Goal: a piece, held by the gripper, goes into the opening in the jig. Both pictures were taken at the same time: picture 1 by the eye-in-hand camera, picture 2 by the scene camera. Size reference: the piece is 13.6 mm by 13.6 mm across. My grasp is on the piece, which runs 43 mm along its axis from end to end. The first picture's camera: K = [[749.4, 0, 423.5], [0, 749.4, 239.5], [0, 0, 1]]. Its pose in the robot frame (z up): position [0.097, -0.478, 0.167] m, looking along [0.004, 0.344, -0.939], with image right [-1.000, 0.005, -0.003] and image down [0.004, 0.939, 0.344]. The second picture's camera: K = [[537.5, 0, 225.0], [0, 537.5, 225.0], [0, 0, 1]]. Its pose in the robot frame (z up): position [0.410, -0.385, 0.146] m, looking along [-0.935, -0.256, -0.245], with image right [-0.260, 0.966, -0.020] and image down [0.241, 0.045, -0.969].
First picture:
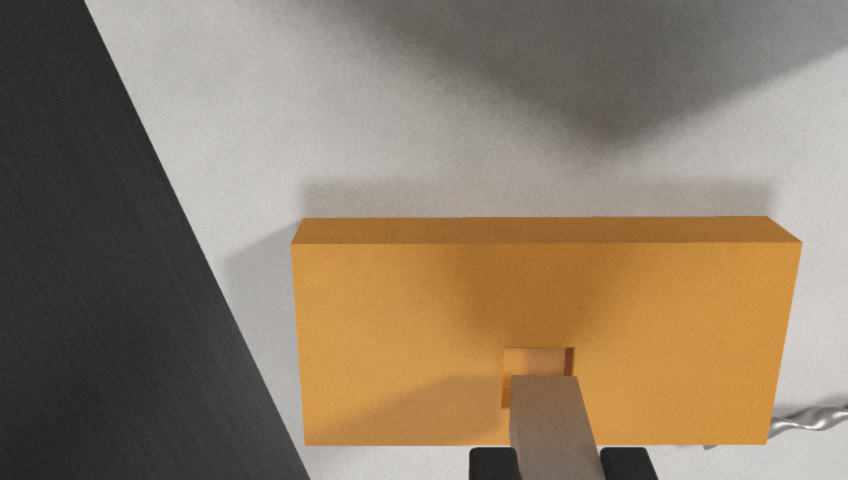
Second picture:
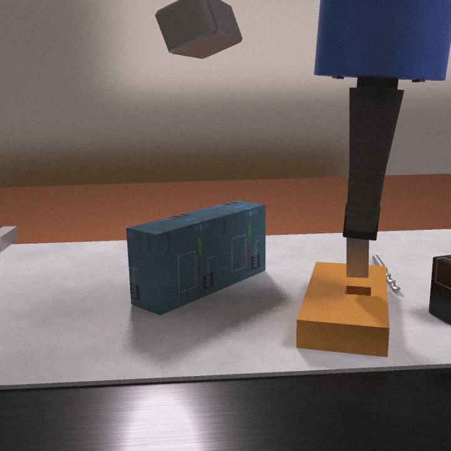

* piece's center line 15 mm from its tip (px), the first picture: (549, 443)
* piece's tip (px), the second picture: (357, 273)
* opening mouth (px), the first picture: (537, 378)
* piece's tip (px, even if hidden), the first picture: (542, 403)
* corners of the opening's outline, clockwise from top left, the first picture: (504, 348), (573, 348), (569, 408), (502, 408)

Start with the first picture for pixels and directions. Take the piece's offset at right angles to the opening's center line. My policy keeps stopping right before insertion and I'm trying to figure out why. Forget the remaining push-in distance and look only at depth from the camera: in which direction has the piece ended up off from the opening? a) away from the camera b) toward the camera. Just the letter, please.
b

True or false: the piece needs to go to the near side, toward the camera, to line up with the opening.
False

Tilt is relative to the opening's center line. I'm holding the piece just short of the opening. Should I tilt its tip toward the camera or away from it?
Toward the camera.

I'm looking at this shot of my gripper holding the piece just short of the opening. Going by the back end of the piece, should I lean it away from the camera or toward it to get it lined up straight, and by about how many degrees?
Away from the camera, 2.5°
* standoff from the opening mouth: 11 mm

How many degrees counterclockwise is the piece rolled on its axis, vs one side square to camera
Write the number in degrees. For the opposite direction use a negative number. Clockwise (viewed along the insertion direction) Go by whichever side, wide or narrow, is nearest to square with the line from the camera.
-11.5

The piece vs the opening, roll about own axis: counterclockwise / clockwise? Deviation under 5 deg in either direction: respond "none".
none
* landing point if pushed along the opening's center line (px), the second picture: (356, 290)
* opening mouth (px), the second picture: (358, 290)
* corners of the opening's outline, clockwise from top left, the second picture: (346, 285), (370, 287), (370, 295), (345, 293)
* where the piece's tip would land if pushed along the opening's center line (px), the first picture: (534, 375)
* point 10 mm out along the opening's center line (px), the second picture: (359, 275)
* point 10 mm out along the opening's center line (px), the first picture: (543, 403)
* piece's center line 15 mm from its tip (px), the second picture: (357, 251)

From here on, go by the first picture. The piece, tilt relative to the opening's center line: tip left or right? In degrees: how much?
2.4 deg right
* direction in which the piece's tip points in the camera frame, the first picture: [0.06, -0.32, 0.95]

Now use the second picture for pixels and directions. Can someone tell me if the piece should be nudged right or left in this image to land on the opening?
It should be nudged right.

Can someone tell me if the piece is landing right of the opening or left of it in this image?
It's landing left of it.

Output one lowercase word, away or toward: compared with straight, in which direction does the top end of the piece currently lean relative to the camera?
toward
